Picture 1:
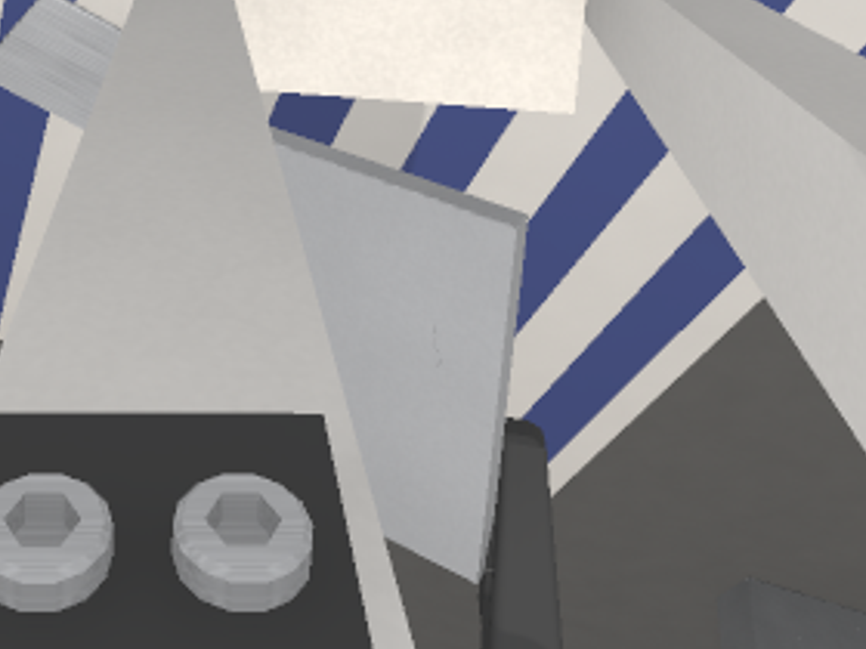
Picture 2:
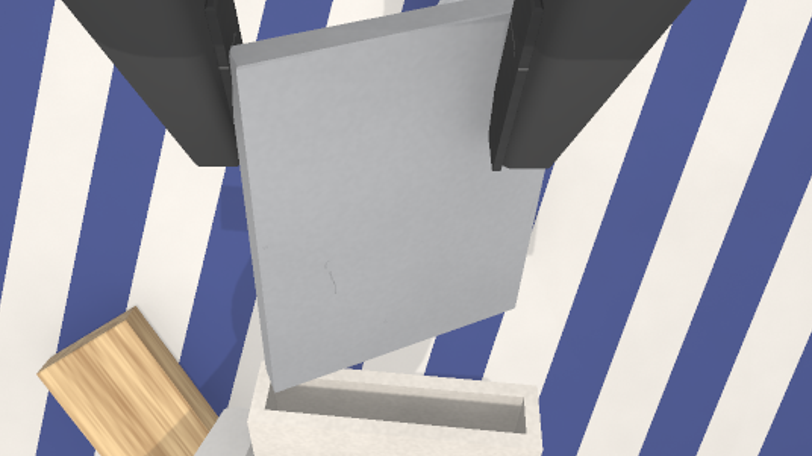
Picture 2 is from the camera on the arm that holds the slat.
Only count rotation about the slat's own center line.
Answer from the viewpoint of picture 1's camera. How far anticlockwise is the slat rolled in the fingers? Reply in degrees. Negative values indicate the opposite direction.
-24
